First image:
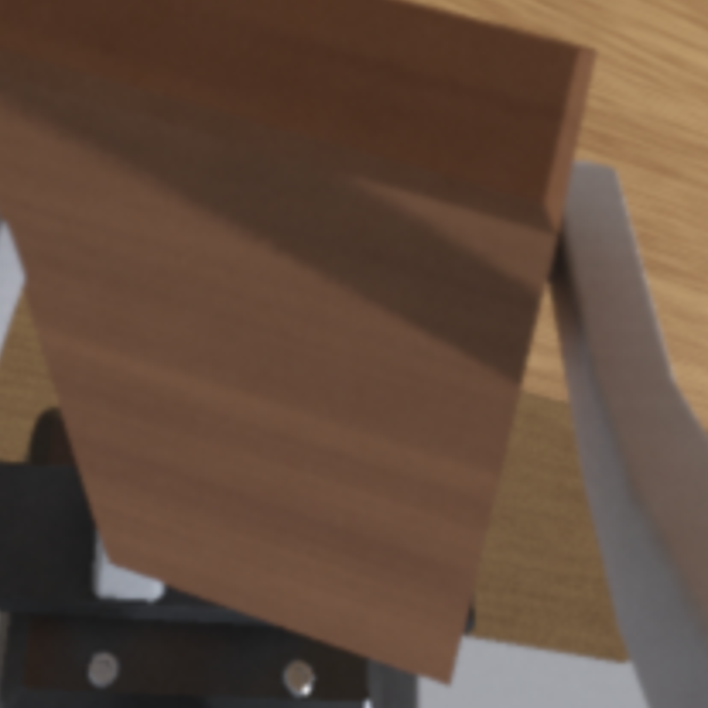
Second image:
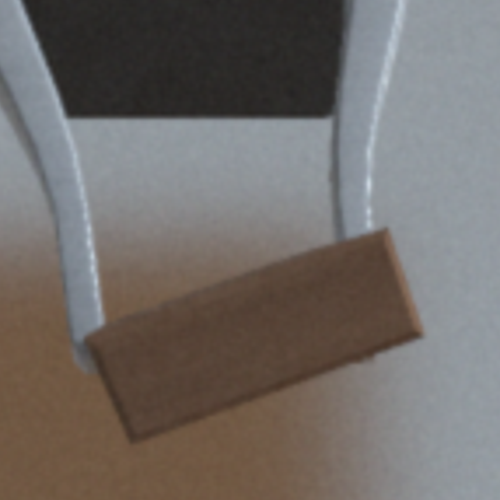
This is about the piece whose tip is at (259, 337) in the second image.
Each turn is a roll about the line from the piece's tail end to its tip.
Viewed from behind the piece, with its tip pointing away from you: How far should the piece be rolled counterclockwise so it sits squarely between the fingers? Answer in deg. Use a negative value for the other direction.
+17
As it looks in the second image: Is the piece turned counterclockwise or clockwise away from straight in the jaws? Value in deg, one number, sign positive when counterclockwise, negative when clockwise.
+17
